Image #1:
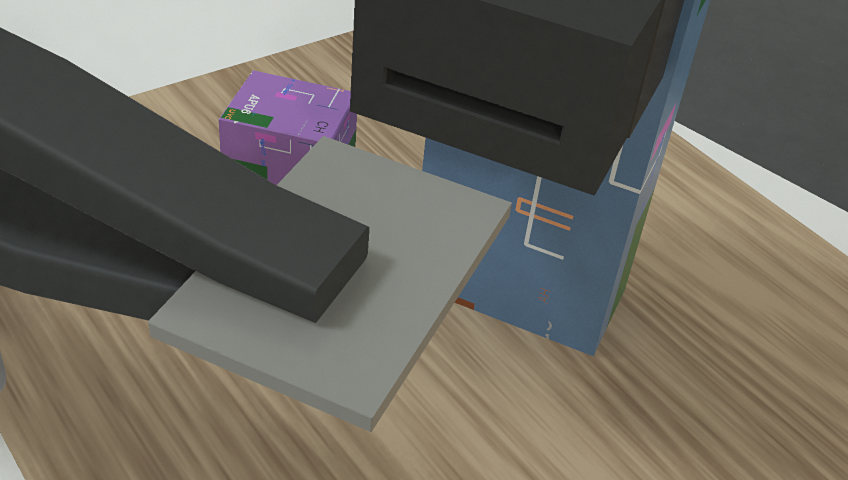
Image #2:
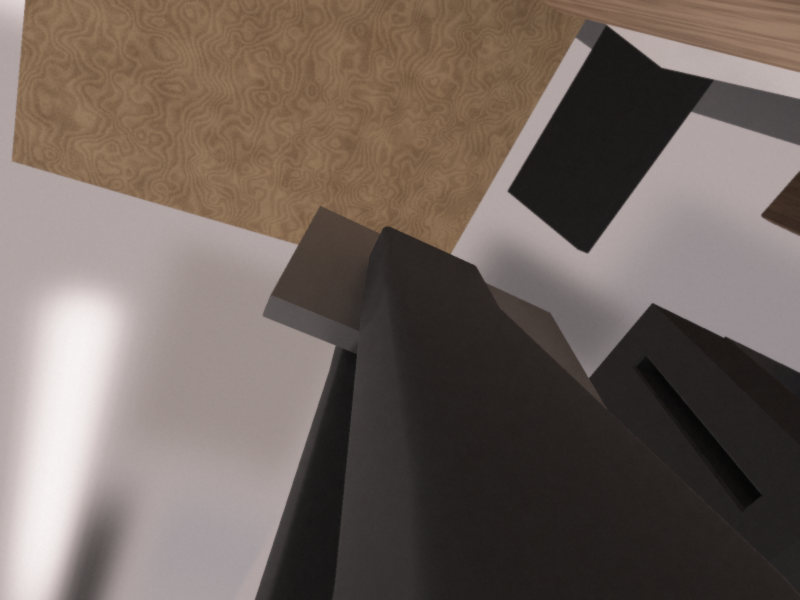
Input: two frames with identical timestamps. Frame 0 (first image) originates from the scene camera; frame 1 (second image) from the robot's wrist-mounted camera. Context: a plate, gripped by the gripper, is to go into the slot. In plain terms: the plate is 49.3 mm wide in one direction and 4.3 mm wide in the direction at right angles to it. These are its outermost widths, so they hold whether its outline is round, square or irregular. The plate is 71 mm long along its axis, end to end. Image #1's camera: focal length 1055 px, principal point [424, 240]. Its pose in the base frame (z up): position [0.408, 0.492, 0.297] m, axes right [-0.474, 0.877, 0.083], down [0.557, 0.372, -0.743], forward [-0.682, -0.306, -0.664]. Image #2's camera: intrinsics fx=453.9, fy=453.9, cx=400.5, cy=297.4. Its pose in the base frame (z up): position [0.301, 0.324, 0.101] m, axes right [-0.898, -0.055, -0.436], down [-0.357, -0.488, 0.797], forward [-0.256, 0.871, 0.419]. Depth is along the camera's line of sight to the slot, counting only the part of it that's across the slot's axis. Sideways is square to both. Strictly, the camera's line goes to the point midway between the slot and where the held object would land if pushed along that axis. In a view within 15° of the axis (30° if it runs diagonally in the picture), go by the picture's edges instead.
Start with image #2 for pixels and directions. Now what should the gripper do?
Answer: It's lined up and straight, so slide it straight in.
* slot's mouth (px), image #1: [470, 105]
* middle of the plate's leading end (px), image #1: [414, 175]
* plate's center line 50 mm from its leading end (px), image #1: [310, 307]
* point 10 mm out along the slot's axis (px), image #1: [455, 124]
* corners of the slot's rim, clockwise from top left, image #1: [385, 69], [561, 127], [558, 142], [384, 84]
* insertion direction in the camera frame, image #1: [0.42, -0.58, 0.70]
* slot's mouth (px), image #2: [684, 417]
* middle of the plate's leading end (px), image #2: [575, 370]
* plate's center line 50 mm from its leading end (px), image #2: [387, 288]
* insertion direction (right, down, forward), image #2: [0.90, 0.39, 0.20]
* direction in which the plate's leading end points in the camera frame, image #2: [0.90, 0.39, 0.21]
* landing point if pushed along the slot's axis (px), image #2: [684, 417]
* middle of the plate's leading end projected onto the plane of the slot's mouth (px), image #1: [470, 105]
